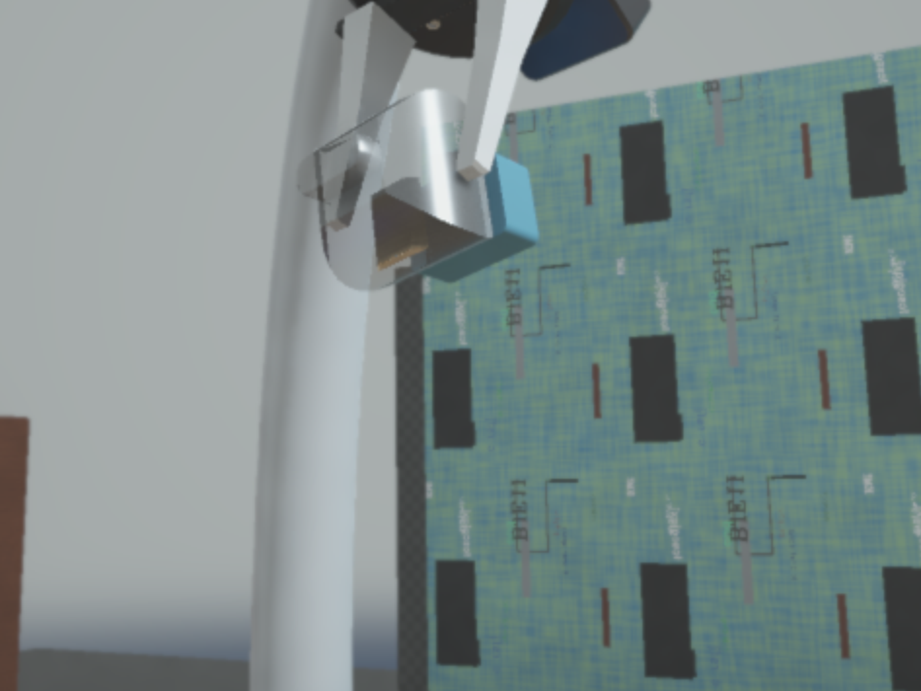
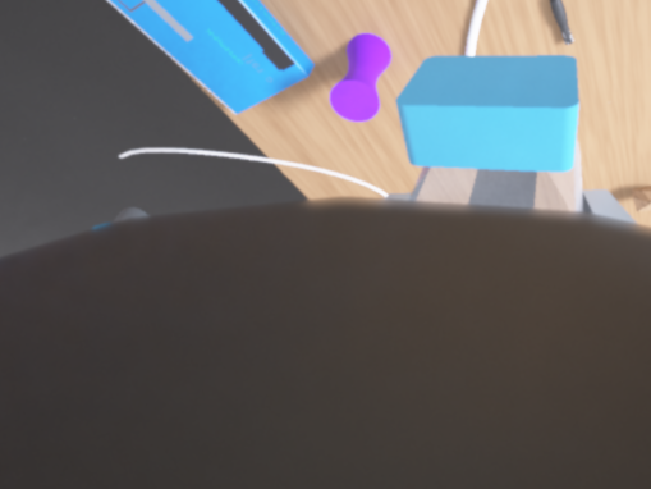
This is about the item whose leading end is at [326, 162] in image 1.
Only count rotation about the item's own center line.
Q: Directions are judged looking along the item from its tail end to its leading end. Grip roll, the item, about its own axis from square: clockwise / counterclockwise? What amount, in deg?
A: 6° clockwise
